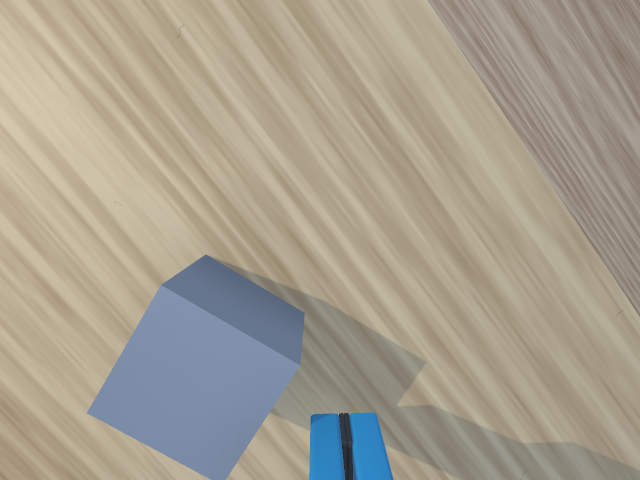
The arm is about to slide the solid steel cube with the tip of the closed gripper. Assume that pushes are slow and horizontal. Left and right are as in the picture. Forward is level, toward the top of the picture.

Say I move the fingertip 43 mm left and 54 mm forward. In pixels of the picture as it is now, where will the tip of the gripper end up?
(244, 316)

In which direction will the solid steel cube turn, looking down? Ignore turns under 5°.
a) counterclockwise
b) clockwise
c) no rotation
a
